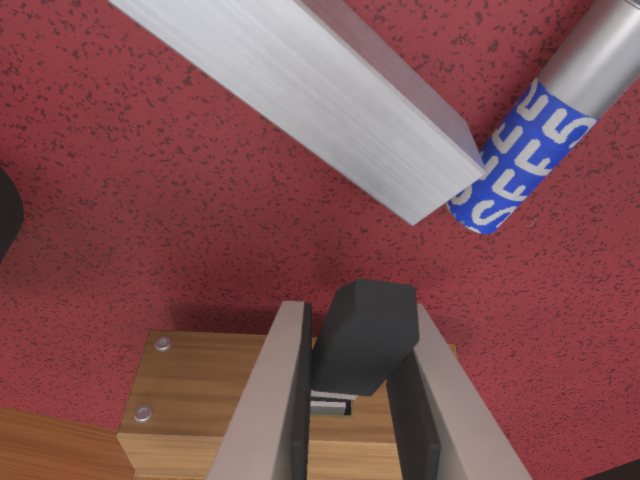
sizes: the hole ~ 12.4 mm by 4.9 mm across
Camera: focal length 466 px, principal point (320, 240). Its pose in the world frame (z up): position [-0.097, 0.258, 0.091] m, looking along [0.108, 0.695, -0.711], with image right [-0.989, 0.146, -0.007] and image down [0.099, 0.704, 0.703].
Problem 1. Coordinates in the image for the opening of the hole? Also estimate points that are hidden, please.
(328, 406)

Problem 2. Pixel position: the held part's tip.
(331, 389)

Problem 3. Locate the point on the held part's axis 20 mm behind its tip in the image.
(349, 360)

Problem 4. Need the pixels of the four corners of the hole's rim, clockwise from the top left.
(305, 396), (350, 398), (351, 415), (305, 413)

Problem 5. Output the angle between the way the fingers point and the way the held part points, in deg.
57

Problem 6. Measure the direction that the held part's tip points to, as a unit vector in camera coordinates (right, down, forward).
[-0.17, 0.57, 0.81]

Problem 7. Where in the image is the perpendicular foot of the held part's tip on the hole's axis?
(332, 386)

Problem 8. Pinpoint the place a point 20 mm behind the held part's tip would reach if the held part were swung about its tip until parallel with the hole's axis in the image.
(340, 345)

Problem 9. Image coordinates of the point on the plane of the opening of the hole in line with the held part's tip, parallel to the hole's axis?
(328, 408)

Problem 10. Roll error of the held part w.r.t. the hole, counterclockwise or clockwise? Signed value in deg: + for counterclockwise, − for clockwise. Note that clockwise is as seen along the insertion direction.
-1

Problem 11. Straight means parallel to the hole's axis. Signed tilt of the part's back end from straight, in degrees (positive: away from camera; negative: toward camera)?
-9°

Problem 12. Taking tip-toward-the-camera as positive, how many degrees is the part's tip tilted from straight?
-9 degrees

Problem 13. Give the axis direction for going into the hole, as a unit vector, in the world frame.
[0.22, 0.98, 0.00]

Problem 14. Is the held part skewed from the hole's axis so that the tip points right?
No

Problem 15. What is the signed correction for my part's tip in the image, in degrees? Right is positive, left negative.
7°

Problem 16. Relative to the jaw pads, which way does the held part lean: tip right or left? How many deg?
10° left

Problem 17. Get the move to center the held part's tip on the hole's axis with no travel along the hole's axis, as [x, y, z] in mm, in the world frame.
[0.0, 0.0, -0.7]

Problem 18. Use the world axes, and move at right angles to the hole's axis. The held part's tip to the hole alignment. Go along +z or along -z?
-z

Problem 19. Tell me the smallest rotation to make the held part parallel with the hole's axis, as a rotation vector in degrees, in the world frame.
[10, -2, 5]

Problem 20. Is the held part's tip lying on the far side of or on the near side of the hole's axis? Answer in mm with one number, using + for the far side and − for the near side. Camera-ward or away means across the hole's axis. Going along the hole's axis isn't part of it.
-1
